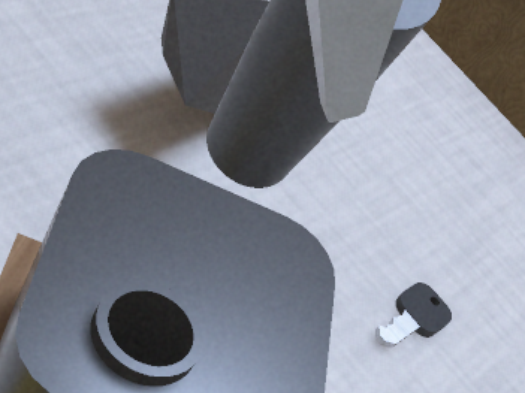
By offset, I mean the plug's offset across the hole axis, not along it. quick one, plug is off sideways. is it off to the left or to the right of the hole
to the left

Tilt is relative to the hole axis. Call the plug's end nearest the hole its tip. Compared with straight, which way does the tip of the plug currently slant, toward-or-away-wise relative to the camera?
Away from the camera

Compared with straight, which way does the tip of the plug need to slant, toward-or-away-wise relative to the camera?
Toward the camera
